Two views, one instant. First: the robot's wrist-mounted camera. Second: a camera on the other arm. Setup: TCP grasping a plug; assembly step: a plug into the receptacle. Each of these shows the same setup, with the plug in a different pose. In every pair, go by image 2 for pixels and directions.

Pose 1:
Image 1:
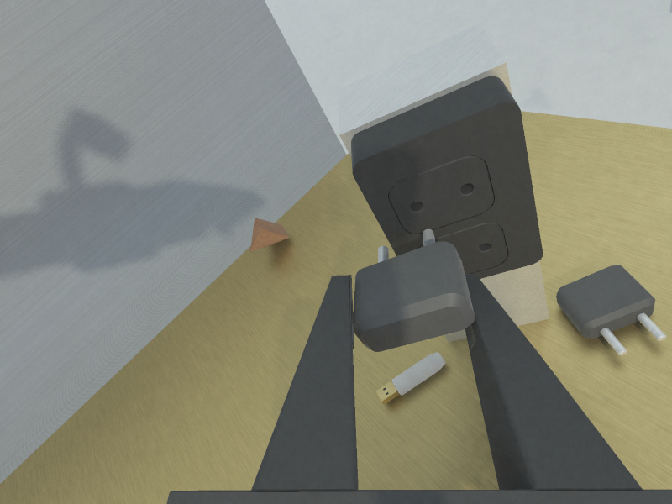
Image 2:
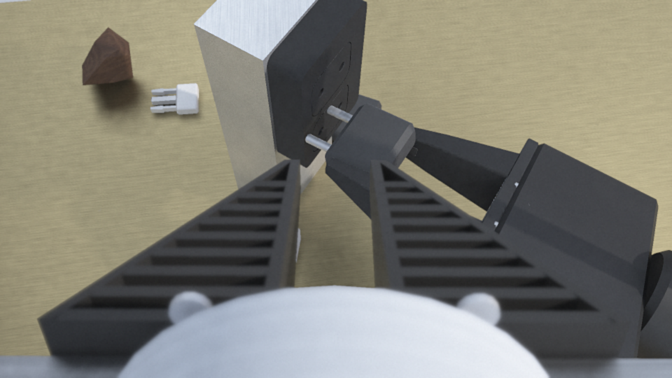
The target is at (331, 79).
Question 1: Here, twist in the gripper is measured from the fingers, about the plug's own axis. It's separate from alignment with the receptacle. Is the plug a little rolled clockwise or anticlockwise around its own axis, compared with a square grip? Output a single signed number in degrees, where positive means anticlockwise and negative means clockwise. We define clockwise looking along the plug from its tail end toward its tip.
29
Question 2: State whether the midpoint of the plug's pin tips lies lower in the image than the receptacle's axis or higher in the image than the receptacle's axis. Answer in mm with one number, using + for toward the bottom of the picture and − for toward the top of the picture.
21.6
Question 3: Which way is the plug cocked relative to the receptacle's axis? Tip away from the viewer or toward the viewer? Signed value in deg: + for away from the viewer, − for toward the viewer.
7

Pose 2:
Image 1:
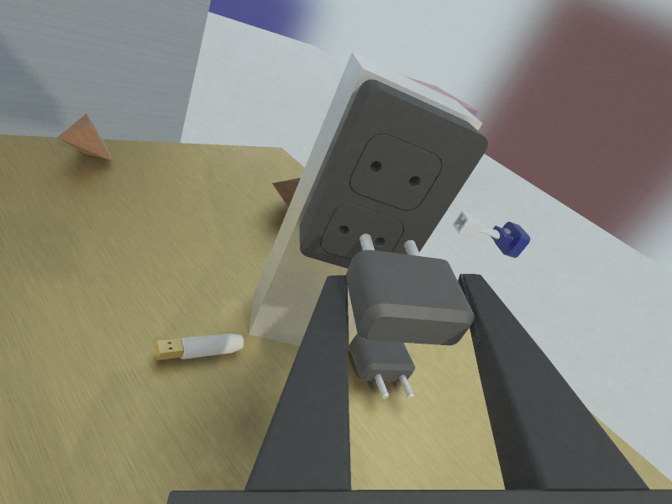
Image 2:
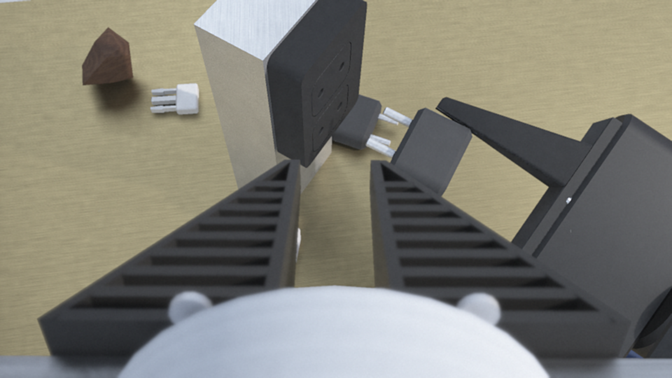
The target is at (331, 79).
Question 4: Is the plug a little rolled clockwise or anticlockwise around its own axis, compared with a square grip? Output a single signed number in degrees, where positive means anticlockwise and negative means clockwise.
-16
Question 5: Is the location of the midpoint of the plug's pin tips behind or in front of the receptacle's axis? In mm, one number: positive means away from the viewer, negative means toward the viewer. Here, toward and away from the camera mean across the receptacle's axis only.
14.1
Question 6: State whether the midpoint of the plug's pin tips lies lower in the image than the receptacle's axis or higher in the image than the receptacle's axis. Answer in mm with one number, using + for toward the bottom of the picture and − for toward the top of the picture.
9.9
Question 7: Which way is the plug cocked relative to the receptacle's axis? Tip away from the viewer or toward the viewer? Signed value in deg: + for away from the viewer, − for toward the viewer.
-6

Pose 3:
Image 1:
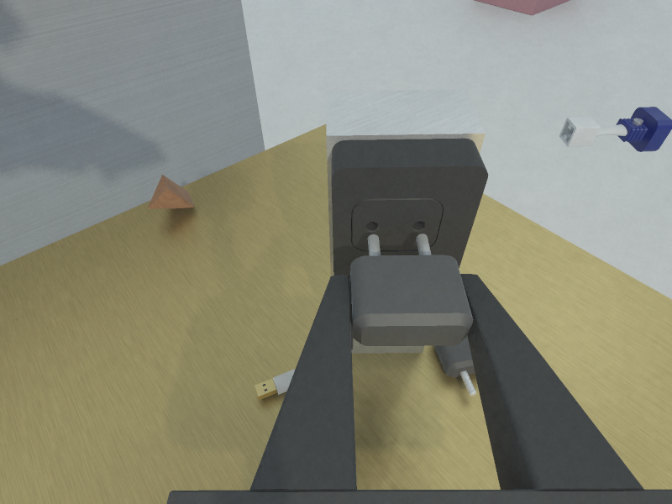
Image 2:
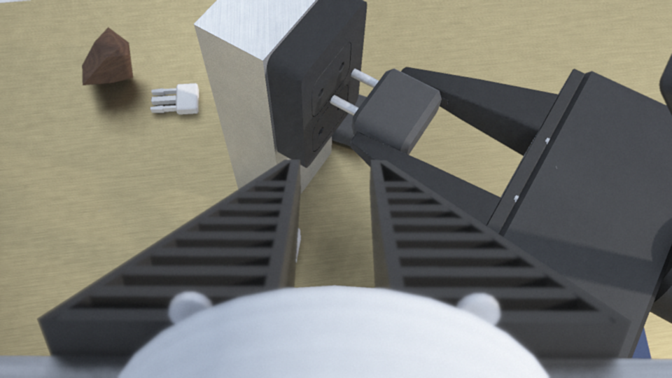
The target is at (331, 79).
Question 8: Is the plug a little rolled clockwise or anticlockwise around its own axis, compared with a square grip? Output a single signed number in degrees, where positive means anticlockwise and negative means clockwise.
0
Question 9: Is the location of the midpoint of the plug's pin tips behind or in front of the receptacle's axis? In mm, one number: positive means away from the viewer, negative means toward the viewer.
0.0
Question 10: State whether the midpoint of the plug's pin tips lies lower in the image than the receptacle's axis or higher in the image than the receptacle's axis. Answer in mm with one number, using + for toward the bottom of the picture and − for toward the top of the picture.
0.0
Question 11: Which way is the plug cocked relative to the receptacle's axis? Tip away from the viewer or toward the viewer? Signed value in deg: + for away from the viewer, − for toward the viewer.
0

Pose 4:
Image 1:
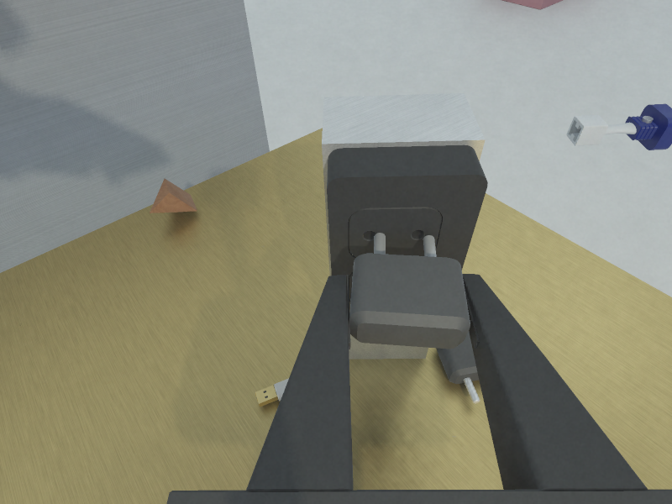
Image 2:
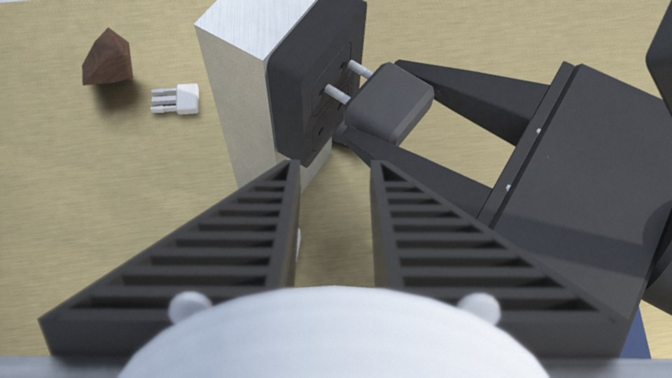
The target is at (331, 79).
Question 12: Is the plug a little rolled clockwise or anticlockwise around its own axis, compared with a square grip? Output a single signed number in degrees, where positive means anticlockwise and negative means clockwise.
0
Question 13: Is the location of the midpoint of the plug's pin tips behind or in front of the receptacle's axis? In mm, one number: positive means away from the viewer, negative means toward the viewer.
2.1
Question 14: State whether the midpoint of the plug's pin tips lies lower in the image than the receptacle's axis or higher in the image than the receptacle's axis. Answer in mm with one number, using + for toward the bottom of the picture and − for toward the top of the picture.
-3.4
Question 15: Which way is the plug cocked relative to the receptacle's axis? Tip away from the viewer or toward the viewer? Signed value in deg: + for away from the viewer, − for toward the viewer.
3

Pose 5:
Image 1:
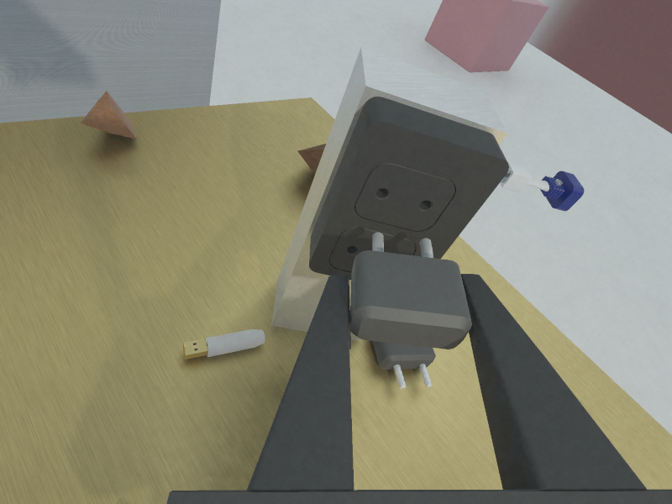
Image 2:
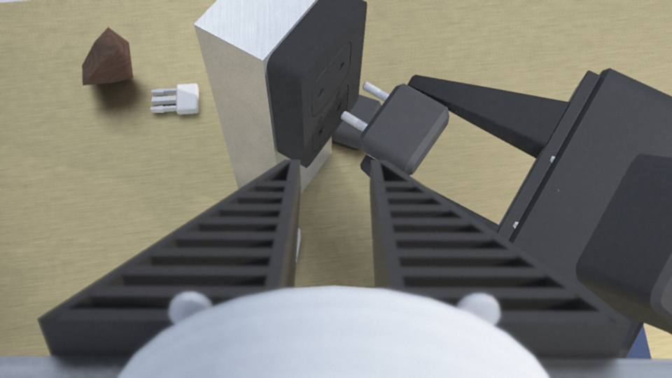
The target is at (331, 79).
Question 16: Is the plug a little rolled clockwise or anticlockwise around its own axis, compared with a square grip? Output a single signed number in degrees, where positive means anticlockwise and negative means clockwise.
-7
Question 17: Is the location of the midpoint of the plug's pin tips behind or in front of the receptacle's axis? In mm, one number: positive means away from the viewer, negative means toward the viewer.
9.1
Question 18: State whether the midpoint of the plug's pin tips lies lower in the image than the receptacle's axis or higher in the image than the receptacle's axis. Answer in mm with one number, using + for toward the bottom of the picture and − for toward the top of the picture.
3.7
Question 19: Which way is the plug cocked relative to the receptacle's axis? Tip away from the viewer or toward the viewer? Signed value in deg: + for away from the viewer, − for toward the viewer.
3

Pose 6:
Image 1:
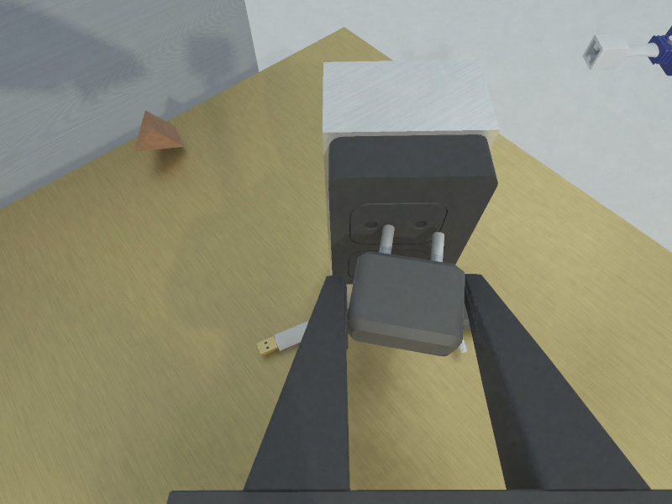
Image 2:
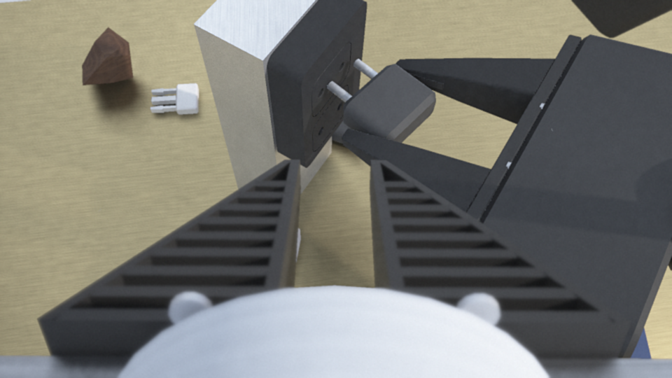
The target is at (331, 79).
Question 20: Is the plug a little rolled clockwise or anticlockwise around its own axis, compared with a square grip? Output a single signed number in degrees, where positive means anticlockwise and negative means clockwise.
0
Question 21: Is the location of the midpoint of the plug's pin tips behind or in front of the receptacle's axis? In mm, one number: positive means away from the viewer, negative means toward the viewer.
3.7
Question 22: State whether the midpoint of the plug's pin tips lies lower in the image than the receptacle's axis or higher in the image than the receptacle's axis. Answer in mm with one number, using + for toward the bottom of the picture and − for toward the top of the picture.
-5.3
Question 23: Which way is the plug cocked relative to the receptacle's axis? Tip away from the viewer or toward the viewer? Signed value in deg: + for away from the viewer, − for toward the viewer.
6
